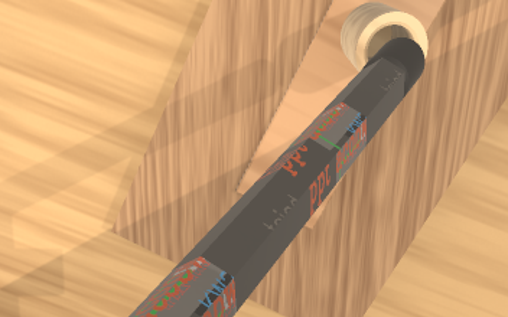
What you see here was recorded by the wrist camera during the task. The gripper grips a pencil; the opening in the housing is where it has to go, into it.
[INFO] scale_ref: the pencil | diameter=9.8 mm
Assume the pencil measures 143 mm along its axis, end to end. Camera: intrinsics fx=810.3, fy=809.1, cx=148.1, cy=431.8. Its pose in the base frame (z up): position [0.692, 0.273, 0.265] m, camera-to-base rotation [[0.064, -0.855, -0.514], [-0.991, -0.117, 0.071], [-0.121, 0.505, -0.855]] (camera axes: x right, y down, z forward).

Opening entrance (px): (391, 50)
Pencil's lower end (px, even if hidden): (401, 61)
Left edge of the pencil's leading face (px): (382, 59)
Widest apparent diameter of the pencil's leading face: 41 px
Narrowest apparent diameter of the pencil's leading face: 38 px
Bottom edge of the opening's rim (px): (388, 76)
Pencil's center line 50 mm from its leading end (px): (320, 156)
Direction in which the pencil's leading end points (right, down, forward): [0.46, -0.60, 0.65]
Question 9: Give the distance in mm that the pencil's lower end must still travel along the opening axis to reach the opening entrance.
Hard to tell when looking along the axis: roughly 17 to 39 mm. A look from the side would help.
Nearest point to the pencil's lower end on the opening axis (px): (406, 61)
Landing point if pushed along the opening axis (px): (387, 50)
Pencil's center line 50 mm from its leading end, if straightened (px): (450, 99)
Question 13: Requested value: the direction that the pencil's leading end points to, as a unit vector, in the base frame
[0.21, -0.34, -0.92]
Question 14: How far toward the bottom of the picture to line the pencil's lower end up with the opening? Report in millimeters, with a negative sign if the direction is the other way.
0.0
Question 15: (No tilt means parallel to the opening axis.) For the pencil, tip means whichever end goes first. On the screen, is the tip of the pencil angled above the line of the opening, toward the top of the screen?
Yes
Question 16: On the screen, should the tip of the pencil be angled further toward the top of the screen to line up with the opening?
No
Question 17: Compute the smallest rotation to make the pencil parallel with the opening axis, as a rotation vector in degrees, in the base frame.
[20, 12, 0]
